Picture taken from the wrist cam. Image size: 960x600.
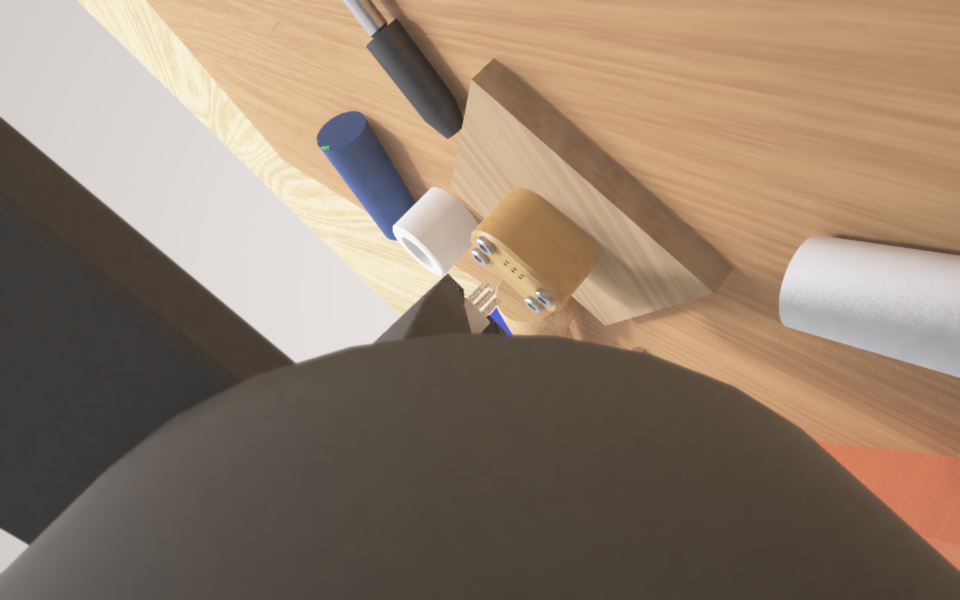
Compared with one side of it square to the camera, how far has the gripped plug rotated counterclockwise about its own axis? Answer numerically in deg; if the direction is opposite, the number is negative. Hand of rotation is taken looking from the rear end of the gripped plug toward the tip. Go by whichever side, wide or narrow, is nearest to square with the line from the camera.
-16
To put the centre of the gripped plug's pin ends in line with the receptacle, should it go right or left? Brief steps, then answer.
Tip at (492, 291), receptacle at (514, 270)
Gap along the axis ≈ 7.9 mm
Pushed straight in, it lands at (512, 268)
Its miss has a component of 2.7 px left
Scale that way ≈ 3.95 px/mm
Offset = 2.7 / 3.95 = 0.7 mm
So: Right
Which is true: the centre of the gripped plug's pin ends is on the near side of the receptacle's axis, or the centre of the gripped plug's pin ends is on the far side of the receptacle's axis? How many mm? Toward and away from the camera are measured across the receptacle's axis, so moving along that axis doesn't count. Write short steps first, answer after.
Tip at (492, 291), receptacle at (514, 270)
Gap along the axis ≈ 7.9 mm
Pushed straight in, it lands at (512, 268)
Its miss has a component of 0.5 px to the near side
Scale that way ≈ 1.21 px/mm
Offset = 0.5 / 1.21 = 0.4 mm
So: Near side, 0.4 mm
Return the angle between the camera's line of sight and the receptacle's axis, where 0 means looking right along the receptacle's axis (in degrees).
72 deg
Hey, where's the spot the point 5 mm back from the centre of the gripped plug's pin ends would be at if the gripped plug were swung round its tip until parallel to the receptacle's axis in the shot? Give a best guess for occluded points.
(479, 305)
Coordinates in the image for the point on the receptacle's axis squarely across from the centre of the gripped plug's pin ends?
(494, 293)
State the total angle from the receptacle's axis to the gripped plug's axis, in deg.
3 deg
